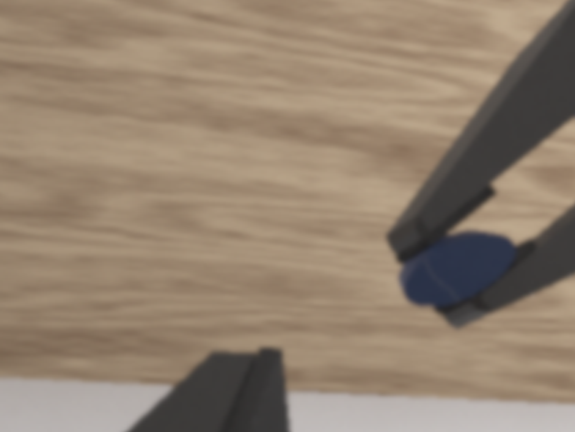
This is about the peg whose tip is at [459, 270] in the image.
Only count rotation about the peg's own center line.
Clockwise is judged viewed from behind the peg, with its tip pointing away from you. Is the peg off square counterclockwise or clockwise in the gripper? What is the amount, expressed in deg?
12 deg counterclockwise
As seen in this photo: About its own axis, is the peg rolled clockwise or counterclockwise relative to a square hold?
clockwise
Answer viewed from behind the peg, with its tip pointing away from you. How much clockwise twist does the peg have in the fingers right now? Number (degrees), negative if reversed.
-12
